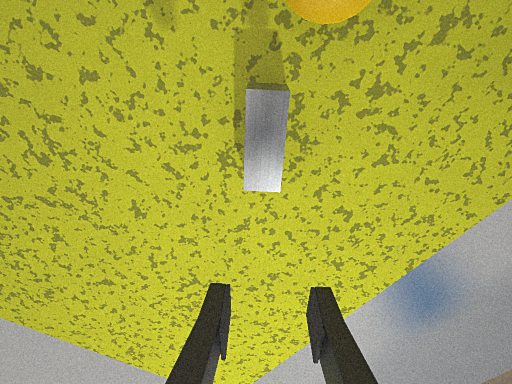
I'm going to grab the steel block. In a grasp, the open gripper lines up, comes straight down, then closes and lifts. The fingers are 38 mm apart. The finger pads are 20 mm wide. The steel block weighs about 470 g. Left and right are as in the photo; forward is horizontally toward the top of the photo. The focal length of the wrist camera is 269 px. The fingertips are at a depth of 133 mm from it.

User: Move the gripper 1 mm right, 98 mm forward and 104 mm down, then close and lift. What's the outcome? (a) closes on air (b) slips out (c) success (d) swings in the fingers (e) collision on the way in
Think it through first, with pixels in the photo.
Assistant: Open fingertips: [242, 62] and [300, 63]
Their height above the table: 13 mm
Way in: clear.
Between the pads: nothing. They close 4 mm to the side of it.
Answer: a
